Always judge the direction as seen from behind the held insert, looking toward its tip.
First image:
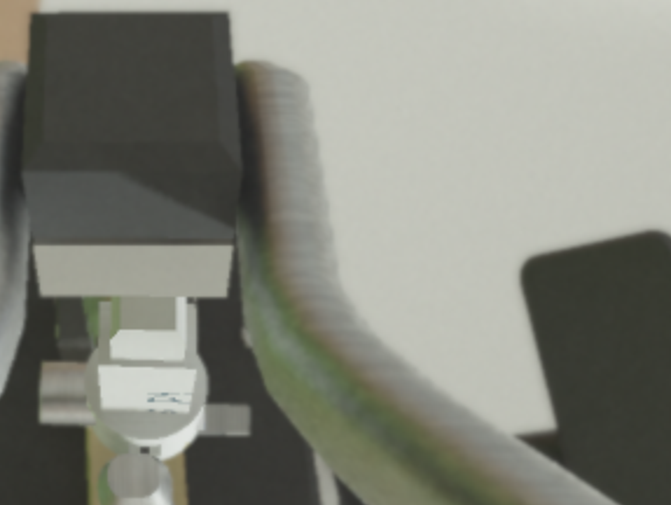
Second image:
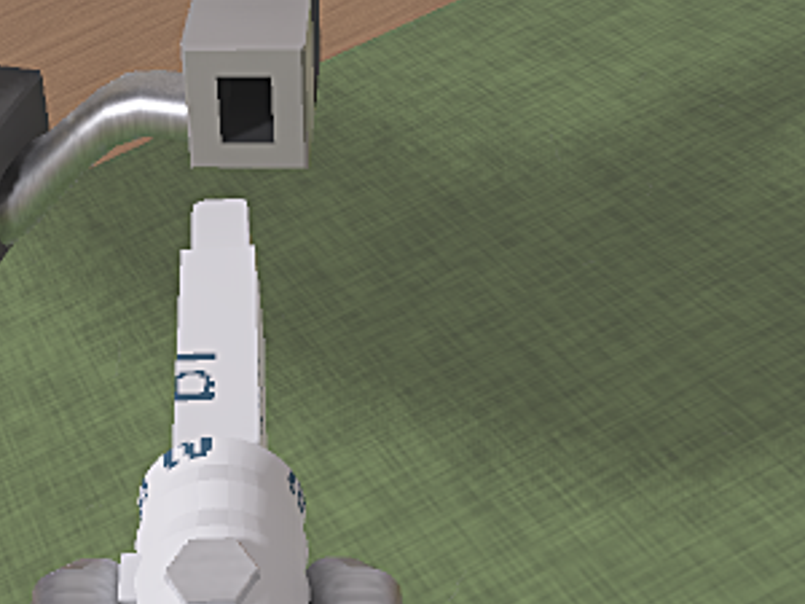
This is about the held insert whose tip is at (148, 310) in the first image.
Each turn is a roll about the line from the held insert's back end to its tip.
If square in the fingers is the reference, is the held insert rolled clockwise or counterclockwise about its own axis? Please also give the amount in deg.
counterclockwise, 4.6°
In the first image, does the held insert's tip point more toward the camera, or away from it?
toward
